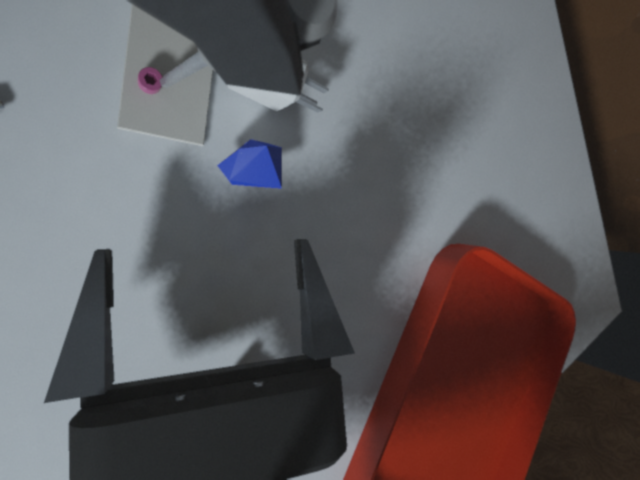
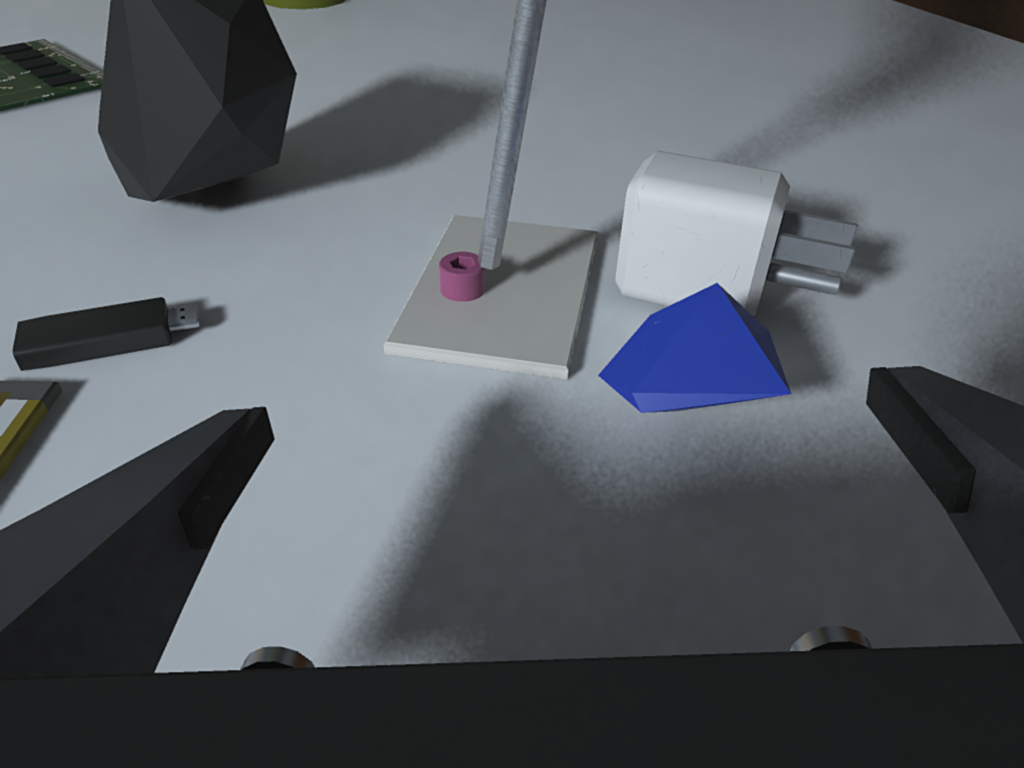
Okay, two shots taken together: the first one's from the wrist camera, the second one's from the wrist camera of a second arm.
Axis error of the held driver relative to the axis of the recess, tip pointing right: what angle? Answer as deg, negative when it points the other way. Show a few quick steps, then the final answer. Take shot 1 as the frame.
Tip at (165, 82)
50 mm back along its center line: (193, 64)
If it were straight, that would be at (176, 50)
The difference has a component of 20.2 px right
At about 2.65 px/mm, that's 20.2 / 2.65 = 7.6 mm
Its upper end leans asin(7.6 / 50) = 9° that way, so its tip points left
Answer: -9

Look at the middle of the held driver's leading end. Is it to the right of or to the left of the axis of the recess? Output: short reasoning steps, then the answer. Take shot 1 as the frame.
Tip at (165, 82), recess at (150, 78)
Gap along the axis ≈ 0.5 mm
Pushed straight in, it lands at (164, 82)
Its miss has a component of 14.7 px right
Scale that way ≈ 2.16 px/mm
Offset = 14.7 / 2.16 = 6.8 mm
Answer: Right

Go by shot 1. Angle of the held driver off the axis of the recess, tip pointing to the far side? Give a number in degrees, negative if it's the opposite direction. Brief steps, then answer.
Tip at (165, 82)
50 mm back along its center line: (193, 64)
If it were straight, that would be at (176, 50)
The difference has a component of 5.2 px to the near side
At about 2.33 px/mm, that's 5.2 / 2.33 = 2.2 mm
Its upper end leans asin(2.2 / 50) = 3° that way, so its tip points to the far side
Answer: 3

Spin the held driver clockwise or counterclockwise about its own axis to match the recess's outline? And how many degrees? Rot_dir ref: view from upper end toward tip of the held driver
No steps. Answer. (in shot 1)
3° counterclockwise
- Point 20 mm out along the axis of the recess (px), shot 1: (153, 67)
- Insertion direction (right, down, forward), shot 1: [-0.46, -0.08, 0.88]
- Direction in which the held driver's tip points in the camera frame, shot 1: [-0.57, -0.16, 0.80]
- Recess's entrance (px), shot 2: (462, 262)
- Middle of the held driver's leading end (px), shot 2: (488, 264)
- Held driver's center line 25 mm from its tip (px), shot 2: (502, 177)
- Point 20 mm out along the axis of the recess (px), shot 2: (461, 190)
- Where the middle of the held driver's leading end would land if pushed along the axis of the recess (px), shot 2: (488, 265)

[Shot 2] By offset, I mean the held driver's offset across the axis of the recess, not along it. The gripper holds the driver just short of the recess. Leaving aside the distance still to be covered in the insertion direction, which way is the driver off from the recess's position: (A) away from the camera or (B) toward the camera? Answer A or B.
B

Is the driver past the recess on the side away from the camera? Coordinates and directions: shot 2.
No
